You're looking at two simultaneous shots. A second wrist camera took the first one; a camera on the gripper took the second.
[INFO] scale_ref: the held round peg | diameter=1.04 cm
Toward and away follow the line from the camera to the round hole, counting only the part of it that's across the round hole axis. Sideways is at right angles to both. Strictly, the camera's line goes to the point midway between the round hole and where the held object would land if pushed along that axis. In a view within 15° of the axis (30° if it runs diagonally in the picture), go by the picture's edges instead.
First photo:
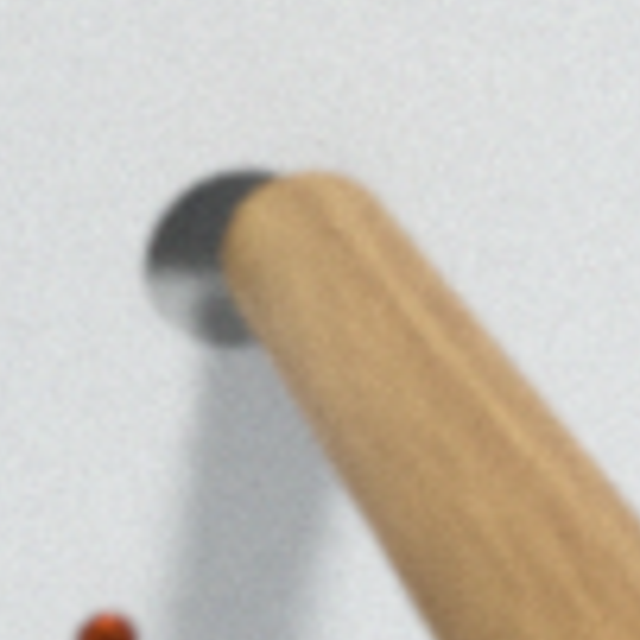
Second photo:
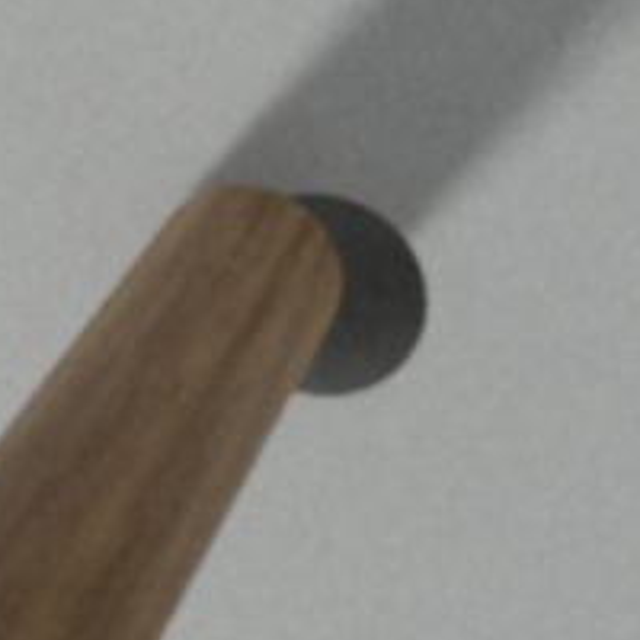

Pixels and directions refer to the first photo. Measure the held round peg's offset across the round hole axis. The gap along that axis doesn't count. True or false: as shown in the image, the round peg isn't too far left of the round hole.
True

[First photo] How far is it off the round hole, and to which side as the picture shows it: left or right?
3.7 mm to the right

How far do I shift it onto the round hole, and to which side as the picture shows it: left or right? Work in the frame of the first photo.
3.7 mm to the left

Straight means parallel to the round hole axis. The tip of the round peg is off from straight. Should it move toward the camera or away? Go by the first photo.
toward
